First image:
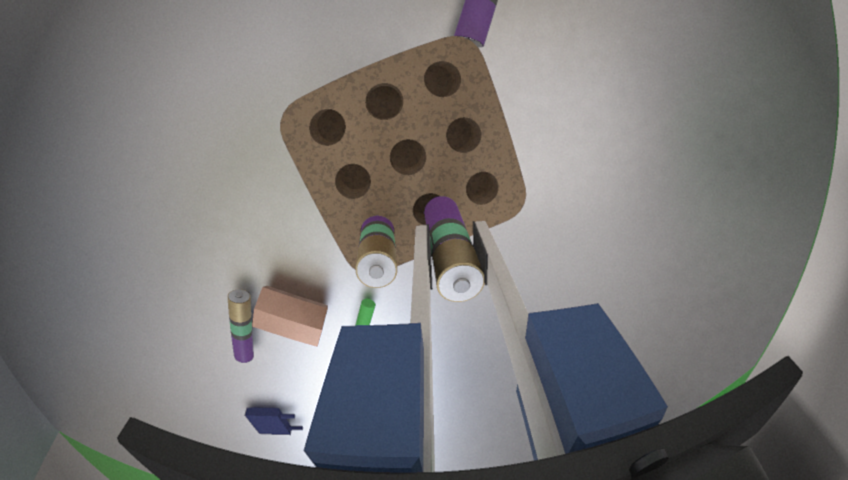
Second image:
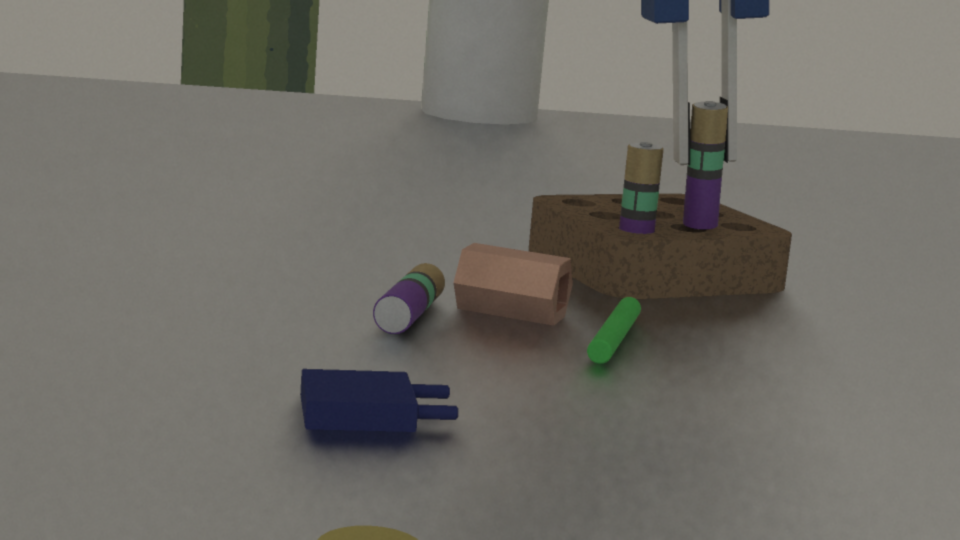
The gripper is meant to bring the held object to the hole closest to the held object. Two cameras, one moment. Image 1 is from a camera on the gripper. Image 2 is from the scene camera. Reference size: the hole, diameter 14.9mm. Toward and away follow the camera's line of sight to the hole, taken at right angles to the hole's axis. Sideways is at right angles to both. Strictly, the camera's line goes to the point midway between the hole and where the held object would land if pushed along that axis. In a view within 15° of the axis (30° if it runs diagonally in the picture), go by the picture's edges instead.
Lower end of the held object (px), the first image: [441, 211]
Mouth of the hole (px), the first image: [429, 209]
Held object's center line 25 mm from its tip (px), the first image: [449, 241]
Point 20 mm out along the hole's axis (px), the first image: [437, 227]
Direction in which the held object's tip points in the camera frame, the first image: [-0.07, -0.49, 0.87]
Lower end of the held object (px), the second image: [700, 224]
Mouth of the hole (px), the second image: [688, 228]
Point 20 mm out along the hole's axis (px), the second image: [694, 180]
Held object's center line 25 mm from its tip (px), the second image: [705, 165]
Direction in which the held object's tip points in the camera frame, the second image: [-0.03, 0.94, 0.34]
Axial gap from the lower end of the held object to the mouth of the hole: 2 mm
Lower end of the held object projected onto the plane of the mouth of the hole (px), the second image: [699, 229]
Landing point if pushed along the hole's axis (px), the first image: [440, 210]
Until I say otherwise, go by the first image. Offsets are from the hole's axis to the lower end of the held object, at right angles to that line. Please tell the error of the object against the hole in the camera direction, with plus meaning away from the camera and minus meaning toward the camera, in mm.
+2 mm
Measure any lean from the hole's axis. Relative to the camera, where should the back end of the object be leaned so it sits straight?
Toward the camera
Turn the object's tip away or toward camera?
away
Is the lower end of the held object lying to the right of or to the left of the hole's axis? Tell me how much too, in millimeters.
4 mm right
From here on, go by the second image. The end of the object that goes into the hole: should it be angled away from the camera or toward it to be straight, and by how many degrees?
Toward the camera, 6.0°
